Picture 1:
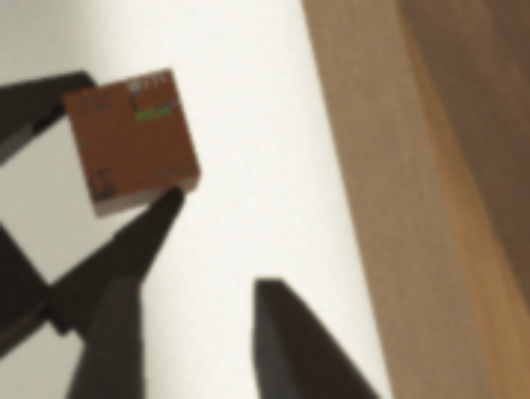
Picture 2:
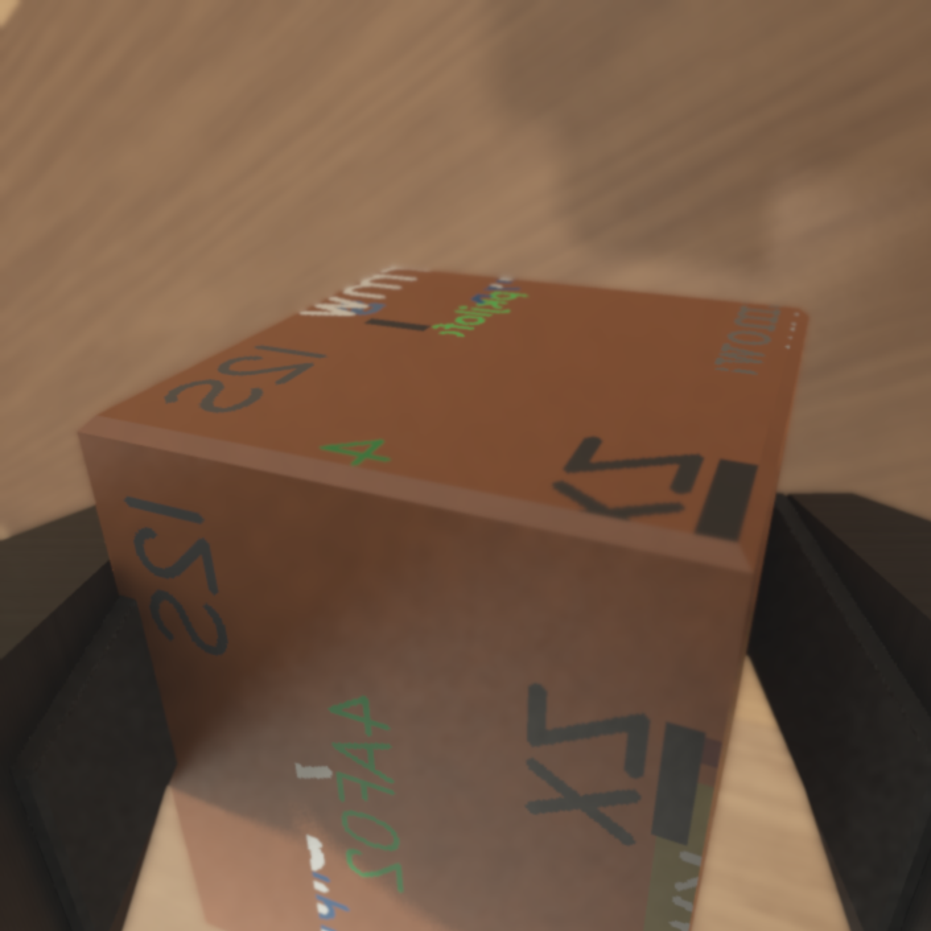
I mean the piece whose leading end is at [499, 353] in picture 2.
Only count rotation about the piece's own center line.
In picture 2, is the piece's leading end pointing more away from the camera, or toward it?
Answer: toward

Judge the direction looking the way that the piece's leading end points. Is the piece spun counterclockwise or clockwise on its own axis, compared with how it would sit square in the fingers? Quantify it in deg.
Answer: counterclockwise, 23 degrees
